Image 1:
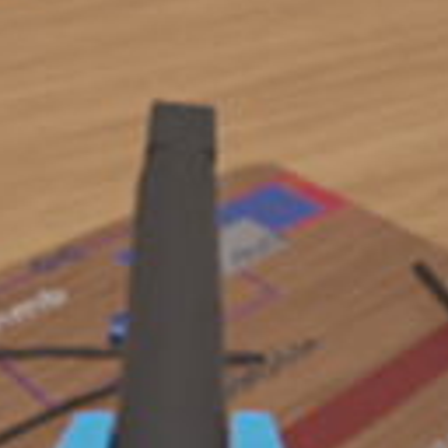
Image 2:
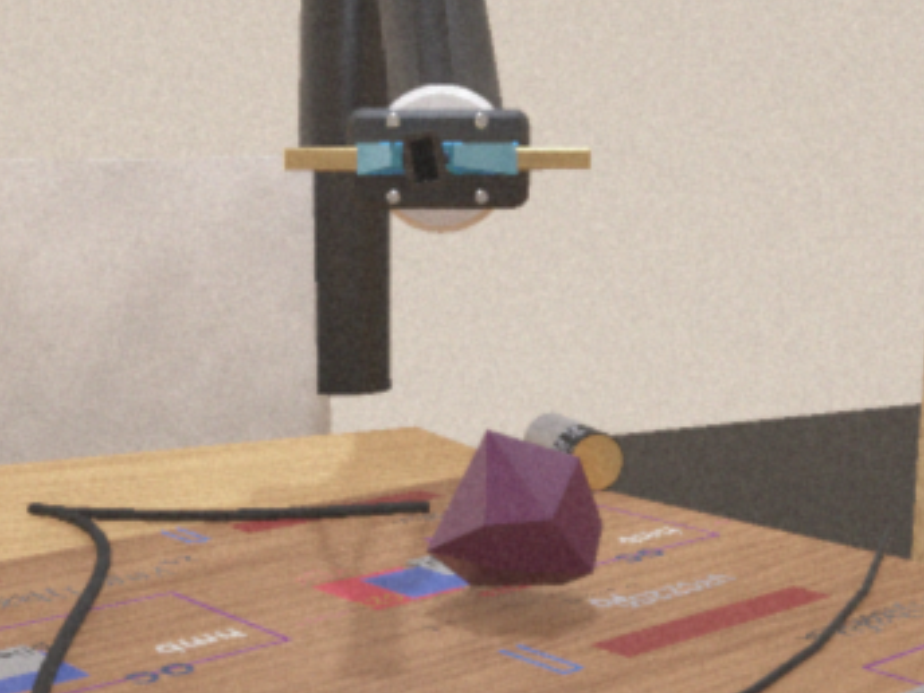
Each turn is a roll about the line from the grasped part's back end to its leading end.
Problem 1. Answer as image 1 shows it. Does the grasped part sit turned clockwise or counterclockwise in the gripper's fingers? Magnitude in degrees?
clockwise, 9.1 degrees
